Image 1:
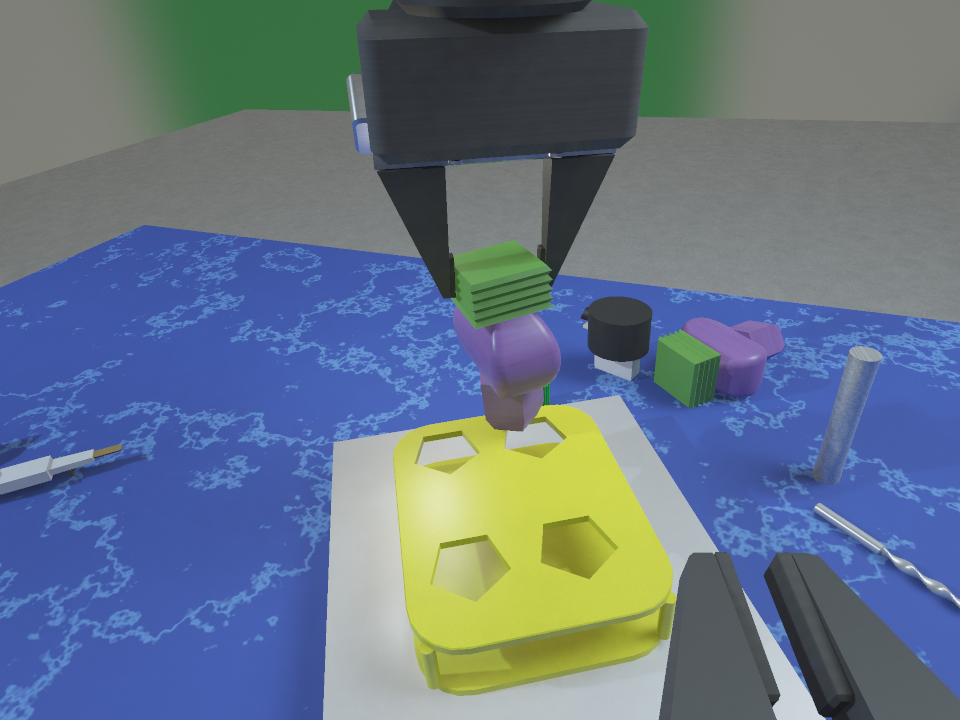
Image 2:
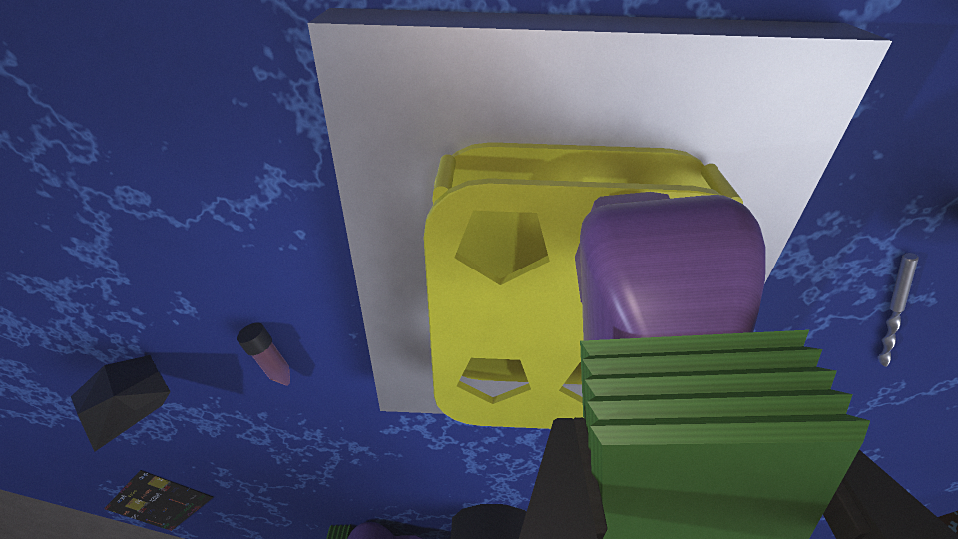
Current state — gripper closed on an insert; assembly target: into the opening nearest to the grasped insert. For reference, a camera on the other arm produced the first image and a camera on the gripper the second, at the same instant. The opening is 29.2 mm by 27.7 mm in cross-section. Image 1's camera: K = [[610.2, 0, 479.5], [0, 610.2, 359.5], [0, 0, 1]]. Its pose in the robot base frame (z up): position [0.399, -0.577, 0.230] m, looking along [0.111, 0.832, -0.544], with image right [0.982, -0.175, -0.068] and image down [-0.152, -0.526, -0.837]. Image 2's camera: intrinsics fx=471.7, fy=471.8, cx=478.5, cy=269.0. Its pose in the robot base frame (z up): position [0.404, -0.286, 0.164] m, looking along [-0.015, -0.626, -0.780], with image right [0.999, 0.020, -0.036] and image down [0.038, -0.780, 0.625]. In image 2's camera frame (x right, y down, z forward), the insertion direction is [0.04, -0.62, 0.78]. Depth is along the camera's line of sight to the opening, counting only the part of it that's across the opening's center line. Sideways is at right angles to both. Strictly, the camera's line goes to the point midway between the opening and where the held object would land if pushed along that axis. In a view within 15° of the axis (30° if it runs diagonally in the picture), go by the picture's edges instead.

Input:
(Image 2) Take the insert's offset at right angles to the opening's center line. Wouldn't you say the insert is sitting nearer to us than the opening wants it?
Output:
Yes

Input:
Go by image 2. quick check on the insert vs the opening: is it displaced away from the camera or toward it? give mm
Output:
toward the camera, 13.5 mm

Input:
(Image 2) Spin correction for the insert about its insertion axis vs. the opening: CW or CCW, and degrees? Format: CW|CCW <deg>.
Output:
CW 10

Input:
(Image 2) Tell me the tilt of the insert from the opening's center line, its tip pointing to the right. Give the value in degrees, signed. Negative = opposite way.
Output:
2

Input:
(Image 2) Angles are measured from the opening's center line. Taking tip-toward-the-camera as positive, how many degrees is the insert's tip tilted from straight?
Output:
-3 degrees

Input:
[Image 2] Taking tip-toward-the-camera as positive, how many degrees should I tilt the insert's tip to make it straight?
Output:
3 degrees

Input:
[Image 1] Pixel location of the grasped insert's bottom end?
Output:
(512, 418)

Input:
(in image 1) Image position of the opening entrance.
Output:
(533, 436)

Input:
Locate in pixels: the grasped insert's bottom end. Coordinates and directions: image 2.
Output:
(624, 222)

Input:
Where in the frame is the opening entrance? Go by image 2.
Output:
(636, 251)

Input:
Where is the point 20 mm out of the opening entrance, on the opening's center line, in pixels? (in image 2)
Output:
(653, 296)

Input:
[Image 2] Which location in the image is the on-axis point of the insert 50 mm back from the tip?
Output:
(665, 357)

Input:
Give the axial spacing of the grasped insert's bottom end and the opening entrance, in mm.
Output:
2.6 mm

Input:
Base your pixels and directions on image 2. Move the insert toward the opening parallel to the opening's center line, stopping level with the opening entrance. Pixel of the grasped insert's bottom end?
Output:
(622, 217)

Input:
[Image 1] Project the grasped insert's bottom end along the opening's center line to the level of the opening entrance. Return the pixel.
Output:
(513, 422)
